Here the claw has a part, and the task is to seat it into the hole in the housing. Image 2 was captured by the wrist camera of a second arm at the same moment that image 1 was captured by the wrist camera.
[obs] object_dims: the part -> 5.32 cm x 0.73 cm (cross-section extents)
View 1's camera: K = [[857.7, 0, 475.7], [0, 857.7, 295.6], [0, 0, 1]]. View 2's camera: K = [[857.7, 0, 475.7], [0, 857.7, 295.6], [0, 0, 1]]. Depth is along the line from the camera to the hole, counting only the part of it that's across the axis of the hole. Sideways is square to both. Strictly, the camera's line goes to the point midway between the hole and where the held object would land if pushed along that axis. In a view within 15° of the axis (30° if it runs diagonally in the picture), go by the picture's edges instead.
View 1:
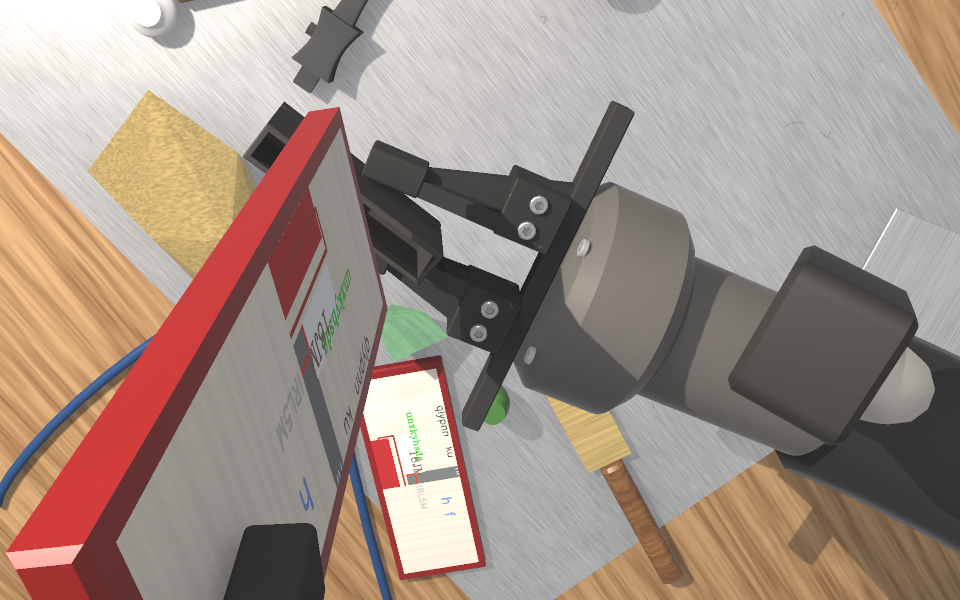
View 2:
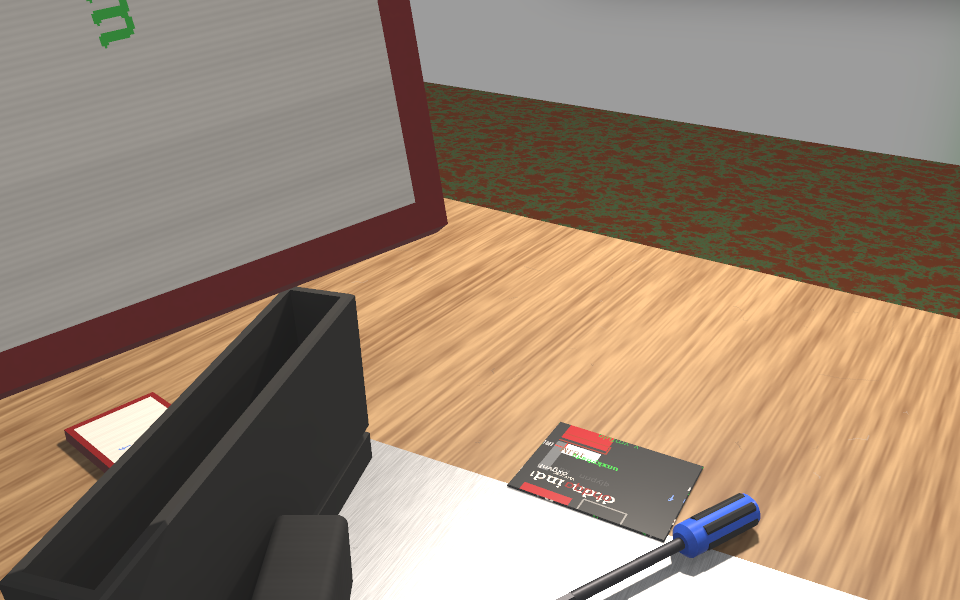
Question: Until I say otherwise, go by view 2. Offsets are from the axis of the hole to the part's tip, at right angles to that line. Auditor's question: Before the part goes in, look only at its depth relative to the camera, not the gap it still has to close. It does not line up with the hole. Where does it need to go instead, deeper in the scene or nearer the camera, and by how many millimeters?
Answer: Deeper in the scene, 2.3 mm
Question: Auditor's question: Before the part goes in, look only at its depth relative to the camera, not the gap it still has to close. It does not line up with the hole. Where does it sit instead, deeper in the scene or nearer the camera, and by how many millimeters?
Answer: Nearer the camera, 2.3 mm
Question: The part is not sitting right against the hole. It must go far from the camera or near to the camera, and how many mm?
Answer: Far from the camera, by 2.3 mm.
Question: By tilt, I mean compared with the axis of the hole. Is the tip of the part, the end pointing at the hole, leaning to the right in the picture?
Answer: Yes
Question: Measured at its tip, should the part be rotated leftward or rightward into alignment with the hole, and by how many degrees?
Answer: Leftward, 6°
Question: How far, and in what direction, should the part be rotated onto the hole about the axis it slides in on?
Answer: 41 degrees counterclockwise
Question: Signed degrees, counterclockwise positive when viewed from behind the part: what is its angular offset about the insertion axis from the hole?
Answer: -41
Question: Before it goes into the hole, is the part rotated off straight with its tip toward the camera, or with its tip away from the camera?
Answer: It's rotated with its tip toward the camera.
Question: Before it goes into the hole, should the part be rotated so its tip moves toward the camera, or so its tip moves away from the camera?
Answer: It should be rotated so its tip moves away from the camera.
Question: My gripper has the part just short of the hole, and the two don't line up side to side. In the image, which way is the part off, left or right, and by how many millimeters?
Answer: Right, 3.1 mm
